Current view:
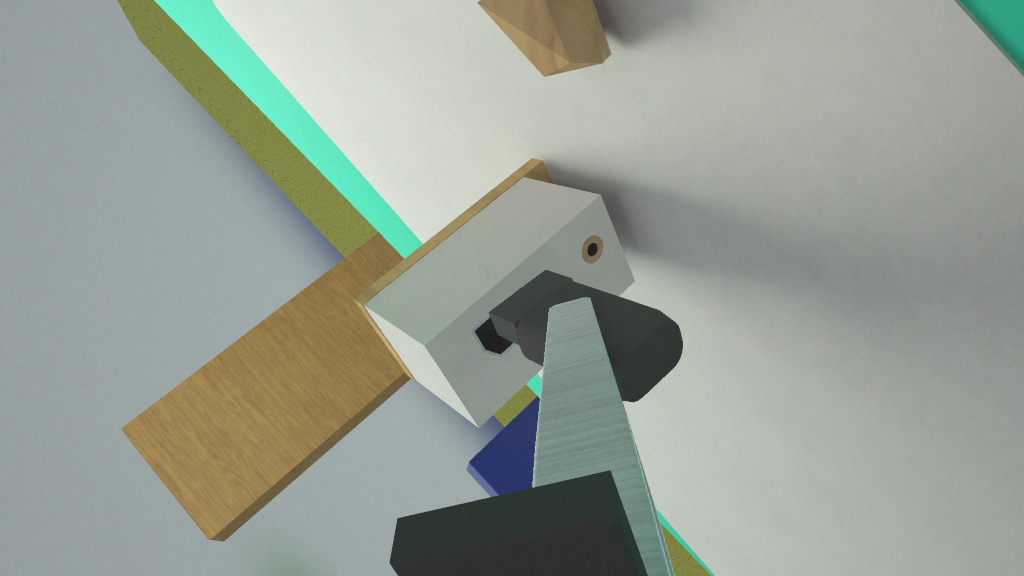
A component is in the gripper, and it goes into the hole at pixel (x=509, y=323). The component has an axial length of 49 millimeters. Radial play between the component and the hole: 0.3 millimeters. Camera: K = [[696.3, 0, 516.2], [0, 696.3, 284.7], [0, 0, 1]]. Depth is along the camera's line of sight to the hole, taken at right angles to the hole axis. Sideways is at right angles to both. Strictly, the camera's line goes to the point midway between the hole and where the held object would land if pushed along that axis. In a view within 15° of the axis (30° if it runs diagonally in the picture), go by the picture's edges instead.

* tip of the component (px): (524, 308)
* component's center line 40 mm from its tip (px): (625, 350)
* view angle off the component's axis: 43 degrees
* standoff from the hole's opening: 17.7 mm
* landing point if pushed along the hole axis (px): (490, 292)
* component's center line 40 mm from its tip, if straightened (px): (620, 354)

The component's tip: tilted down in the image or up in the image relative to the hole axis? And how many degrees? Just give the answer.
down, 2 degrees

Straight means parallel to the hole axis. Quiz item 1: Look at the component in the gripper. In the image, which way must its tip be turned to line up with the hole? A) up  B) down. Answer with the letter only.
A

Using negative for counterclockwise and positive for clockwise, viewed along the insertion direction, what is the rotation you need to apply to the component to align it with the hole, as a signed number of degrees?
-7°

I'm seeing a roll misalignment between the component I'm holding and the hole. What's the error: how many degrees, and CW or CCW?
7° CW

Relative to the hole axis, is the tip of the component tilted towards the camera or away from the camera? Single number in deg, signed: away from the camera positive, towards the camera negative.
-2

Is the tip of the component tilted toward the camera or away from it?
toward

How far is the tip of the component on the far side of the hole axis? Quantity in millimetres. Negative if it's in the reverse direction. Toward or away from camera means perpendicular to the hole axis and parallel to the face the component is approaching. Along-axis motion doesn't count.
-12.6

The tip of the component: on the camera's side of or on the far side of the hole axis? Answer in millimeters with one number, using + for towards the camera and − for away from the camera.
12.6
